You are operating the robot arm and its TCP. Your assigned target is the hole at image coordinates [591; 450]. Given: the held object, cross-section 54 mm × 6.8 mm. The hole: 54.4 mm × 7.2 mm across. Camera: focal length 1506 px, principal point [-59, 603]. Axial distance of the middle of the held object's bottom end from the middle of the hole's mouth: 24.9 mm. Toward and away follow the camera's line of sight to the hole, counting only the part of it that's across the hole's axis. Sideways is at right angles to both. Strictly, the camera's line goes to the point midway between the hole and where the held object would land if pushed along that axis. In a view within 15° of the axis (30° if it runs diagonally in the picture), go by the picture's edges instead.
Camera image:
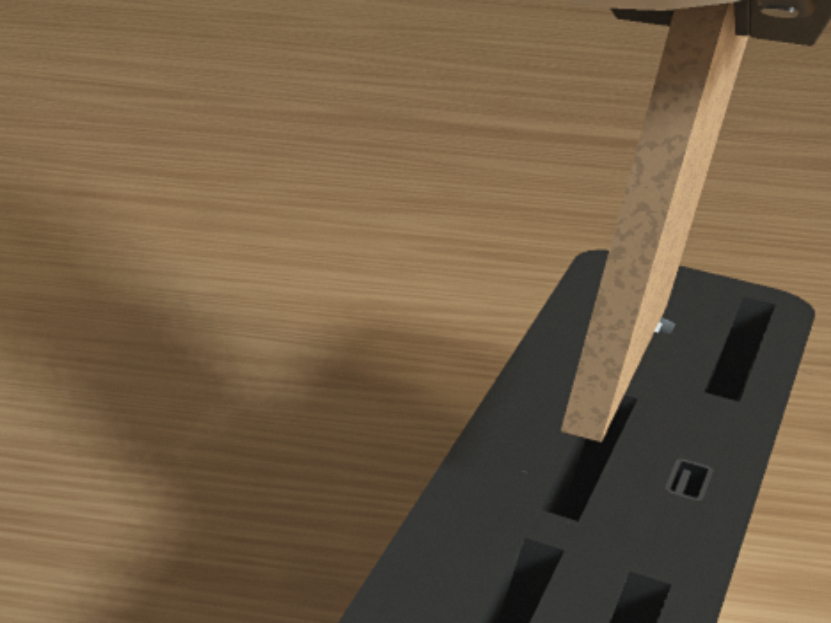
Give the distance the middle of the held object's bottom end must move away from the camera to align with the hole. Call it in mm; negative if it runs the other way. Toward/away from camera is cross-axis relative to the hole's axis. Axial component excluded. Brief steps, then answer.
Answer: Lower end at [616, 365], hole at [591, 450]
Gap along the axis ≈ 24.9 mm
Pushed straight in, it lands at [577, 479]
Its miss has a component of 31.5 px toward the camera
Scale that way ≈ 2.53 px/mm
Offset = 31.5 / 2.53 = 12.5 mm
=> 12.5

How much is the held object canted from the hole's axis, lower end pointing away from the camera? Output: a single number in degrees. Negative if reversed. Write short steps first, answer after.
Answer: Lower end at [616, 365]
50 mm back along its center line: [693, 98]
If it were straight, that would be at [709, 94]
The difference has a component of 5.3 px toward the camera
At about 1.94 px/mm, that's 5.3 / 1.94 = 2.7 mm
Its top leans asin(2.7 / 50) = 3° that way, so its lower end points away from the camera
=> 3

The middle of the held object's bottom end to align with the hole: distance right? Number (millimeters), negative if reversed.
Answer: 0.8

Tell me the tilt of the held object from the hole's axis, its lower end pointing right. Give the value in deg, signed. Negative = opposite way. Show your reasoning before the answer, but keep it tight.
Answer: Lower end at [616, 365]
50 mm back along its center line: [693, 98]
If it were straight, that would be at [709, 94]
The difference has a component of 14.5 px left
At about 6.62 px/mm, that's 14.5 / 6.62 = 2.2 mm
Its top leans asin(2.2 / 50) = 3° that way, so its lower end points right
=> 3

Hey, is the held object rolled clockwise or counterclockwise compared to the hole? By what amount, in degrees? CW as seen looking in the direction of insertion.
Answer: 0 degrees
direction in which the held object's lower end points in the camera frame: [0.03, 0.77, 0.64]
